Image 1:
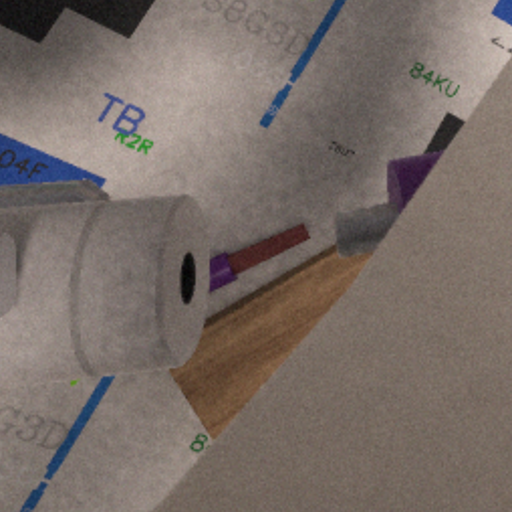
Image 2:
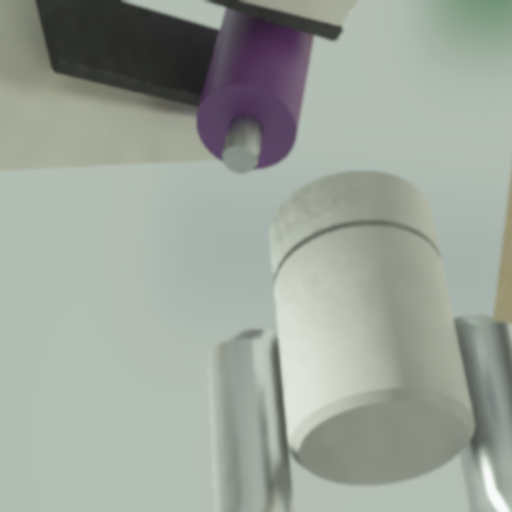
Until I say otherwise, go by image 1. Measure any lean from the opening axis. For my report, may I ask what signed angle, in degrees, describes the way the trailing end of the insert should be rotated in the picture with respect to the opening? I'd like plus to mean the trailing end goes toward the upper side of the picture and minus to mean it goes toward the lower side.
-7°

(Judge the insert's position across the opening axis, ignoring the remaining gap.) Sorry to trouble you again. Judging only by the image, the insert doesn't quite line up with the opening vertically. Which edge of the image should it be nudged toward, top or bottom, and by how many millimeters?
Bottom, 2.4 mm

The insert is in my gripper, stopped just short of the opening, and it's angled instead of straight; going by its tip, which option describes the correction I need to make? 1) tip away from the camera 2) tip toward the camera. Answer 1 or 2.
1

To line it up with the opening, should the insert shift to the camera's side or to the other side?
the other side

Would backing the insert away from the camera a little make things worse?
No

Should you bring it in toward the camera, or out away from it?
Out away from it
